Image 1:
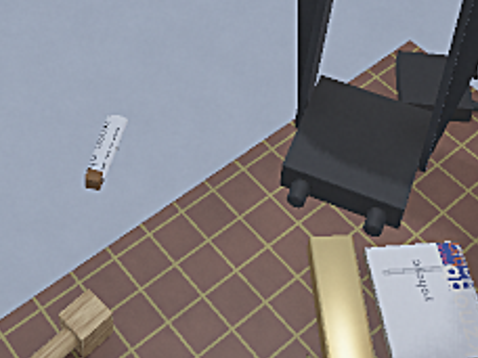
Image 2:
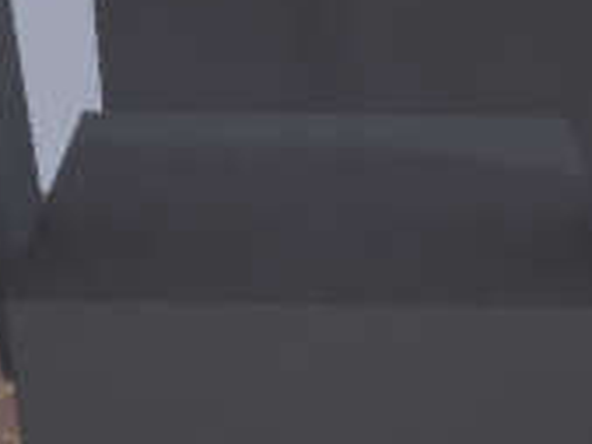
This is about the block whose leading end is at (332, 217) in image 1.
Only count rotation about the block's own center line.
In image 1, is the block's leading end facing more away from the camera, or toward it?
toward
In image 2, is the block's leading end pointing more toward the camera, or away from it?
away
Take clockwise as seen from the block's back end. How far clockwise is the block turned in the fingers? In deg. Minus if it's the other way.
-1
